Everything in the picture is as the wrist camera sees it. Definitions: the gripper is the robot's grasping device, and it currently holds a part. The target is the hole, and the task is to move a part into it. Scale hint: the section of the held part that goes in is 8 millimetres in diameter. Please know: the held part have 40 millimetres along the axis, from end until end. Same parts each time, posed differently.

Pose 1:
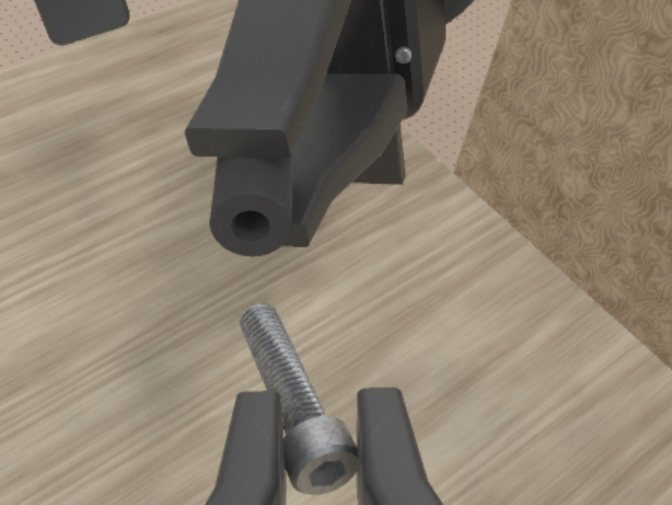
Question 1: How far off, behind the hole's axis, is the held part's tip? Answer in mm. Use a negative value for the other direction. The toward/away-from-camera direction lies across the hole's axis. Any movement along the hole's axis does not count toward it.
5
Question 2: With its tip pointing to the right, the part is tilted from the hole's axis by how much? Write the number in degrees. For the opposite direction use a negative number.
-18.3
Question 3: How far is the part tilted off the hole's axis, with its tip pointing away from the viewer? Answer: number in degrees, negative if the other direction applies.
2.9
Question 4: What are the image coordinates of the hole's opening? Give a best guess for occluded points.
(250, 226)
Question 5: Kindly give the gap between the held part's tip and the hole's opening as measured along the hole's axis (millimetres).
23 mm

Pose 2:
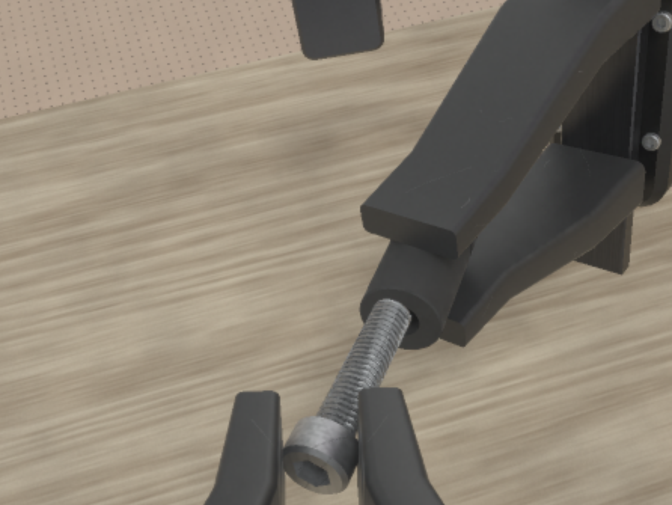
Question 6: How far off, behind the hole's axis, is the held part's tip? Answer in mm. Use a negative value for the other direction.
-5
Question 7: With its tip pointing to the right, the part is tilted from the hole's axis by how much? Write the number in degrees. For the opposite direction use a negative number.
2.2
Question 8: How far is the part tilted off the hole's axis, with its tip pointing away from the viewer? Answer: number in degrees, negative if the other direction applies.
-0.5
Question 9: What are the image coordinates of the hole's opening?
(399, 320)
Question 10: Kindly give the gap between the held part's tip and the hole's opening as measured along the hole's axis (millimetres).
4 mm

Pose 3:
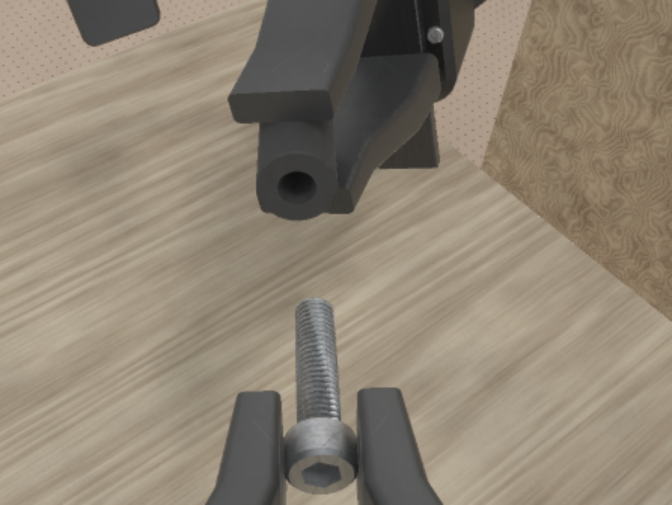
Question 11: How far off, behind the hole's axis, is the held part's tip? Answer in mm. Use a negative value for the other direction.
12
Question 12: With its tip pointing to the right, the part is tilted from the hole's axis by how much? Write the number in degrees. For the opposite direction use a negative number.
-0.5
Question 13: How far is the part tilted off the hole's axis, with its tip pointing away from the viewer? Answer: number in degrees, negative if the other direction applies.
-0.9
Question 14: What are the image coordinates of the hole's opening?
(296, 188)
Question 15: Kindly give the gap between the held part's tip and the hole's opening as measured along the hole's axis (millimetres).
26 mm

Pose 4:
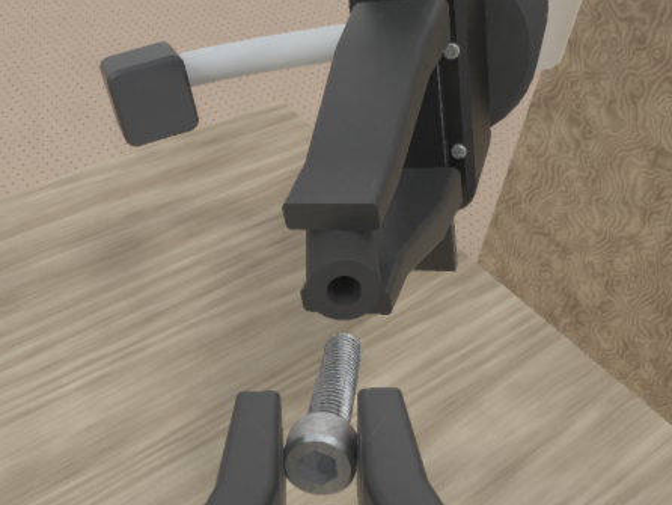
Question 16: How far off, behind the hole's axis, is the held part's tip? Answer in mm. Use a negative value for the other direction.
-3
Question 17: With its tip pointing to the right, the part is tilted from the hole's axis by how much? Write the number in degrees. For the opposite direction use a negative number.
7.9
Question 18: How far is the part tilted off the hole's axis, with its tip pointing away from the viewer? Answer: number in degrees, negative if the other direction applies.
9.4
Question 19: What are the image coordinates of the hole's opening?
(344, 290)
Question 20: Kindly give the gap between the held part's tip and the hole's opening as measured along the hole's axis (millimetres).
25 mm

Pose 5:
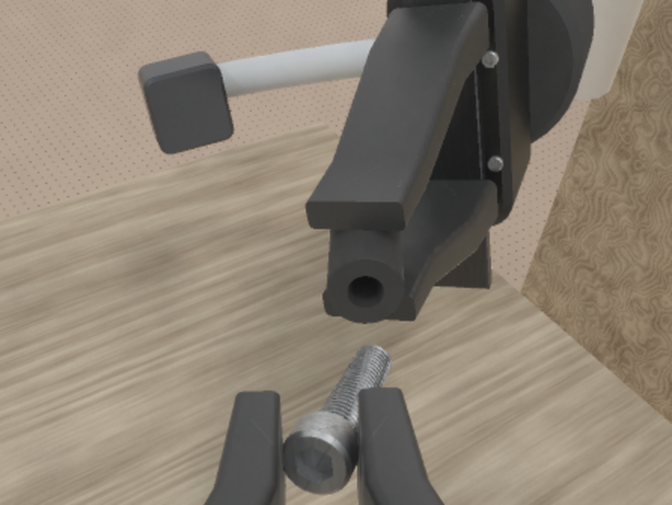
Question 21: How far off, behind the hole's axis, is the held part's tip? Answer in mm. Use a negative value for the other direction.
4
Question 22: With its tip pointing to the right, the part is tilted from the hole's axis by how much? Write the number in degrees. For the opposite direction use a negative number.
14.5
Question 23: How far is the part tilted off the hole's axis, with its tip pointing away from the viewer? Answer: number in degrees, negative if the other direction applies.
10.6
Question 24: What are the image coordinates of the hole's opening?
(365, 292)
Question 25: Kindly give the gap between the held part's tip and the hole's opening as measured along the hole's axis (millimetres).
20 mm

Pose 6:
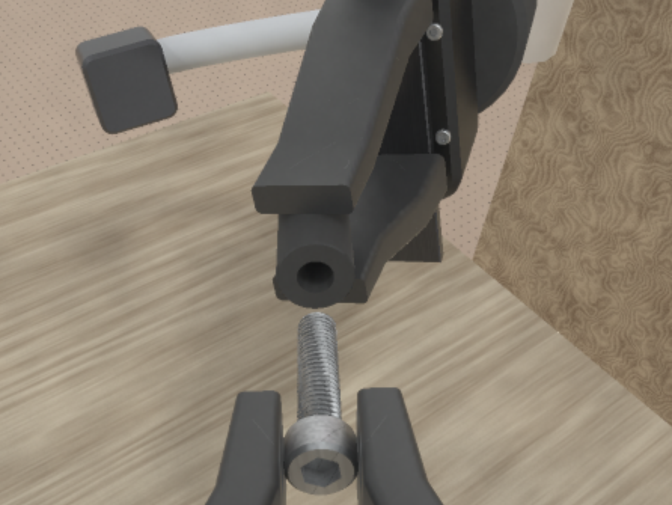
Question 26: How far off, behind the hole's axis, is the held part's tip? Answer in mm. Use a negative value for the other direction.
0
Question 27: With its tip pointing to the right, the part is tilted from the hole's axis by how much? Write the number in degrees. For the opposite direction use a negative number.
0.0
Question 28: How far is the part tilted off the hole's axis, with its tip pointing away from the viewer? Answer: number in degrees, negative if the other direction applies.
0.0
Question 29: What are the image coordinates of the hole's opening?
(315, 277)
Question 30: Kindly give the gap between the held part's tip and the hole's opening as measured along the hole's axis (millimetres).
18 mm

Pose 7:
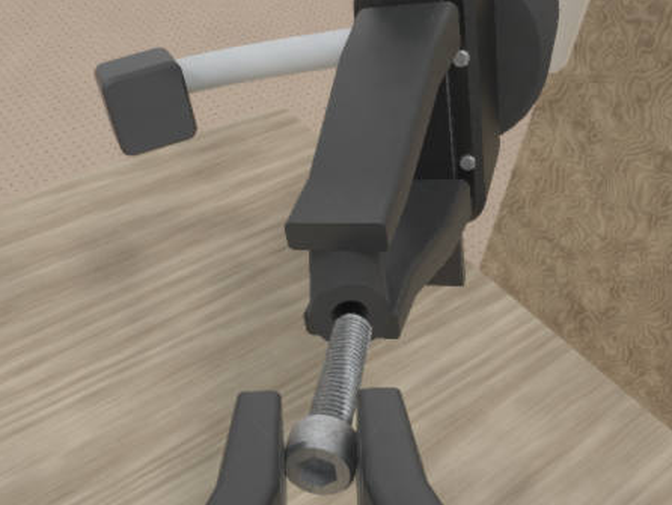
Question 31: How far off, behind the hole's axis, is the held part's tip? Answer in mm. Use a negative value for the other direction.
-6
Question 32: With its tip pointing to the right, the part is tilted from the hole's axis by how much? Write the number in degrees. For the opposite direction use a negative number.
11.2
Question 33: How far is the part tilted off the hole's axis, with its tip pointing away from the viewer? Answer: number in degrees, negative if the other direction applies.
1.3
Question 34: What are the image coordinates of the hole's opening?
(350, 316)
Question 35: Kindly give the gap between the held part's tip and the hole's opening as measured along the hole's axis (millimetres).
13 mm

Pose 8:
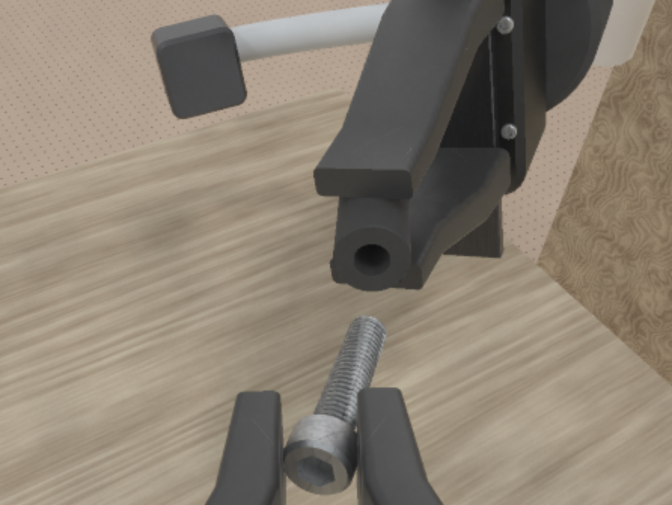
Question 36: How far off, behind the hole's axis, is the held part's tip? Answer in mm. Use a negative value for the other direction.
2
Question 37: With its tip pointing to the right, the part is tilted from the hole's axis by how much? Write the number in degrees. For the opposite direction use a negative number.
11.3
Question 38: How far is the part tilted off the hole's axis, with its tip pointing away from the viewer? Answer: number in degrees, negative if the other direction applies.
0.3
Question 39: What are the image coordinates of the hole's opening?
(371, 260)
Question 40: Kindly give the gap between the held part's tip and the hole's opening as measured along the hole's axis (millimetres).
24 mm
